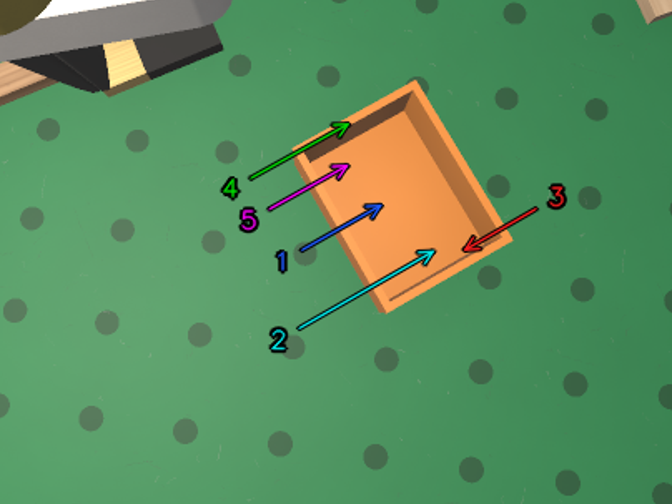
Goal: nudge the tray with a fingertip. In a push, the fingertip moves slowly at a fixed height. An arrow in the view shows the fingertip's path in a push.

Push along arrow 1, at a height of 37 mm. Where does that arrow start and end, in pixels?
From (301, 250) to (380, 205)

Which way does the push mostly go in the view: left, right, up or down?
right

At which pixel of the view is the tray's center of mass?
(396, 201)

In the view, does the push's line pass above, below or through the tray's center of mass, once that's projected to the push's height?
Through it

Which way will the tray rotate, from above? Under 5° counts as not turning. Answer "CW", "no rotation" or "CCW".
no rotation
